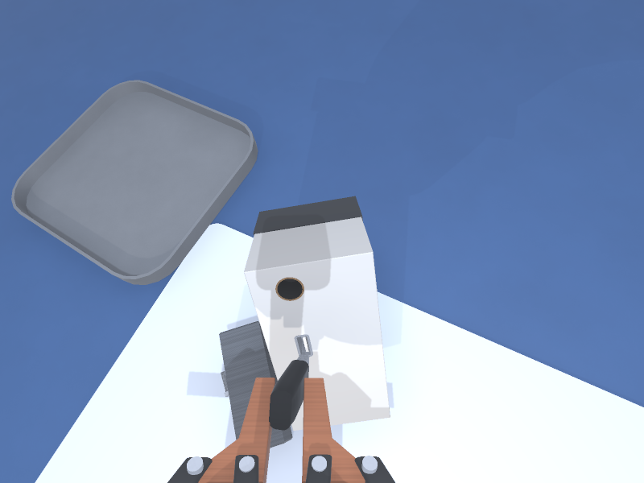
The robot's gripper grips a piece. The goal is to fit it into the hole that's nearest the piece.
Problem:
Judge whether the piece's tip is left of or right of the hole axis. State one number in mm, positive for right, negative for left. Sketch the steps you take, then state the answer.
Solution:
Leading end at [303, 367], hole at [303, 346]
Gap along the axis ≈ 13.7 mm
Pushed straight in, it lands at [304, 346]
Its miss has a component of 0.1 px right
Scale that way ≈ 2.02 px/mm
Offset = 0.1 / 2.02 = 0.0 mm
Answer: 0.0

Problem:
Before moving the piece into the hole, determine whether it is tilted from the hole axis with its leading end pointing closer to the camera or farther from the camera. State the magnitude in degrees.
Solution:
29° farther

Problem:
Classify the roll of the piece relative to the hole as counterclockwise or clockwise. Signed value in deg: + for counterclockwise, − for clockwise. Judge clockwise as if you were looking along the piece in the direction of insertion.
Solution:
-11

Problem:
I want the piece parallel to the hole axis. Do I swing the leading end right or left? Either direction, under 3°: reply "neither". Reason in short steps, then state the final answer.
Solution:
Leading end at [303, 367]
30 mm back along its center line: [289, 393]
If it were straight, that would be at [303, 428]
The difference has a component of 14.0 px left
At about 2.62 px/mm, that's 14.0 / 2.62 = 5.3 mm
Its rear end leans asin(5.3 / 30) = 10° that way, so its leading end points right
Answer: left

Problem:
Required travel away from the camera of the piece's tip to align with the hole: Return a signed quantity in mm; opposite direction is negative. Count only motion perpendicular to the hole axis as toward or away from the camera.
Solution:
-0.1
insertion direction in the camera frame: [-0.04, -0.47, 0.88]
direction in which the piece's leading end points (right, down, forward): [0.13, 0.03, 0.99]
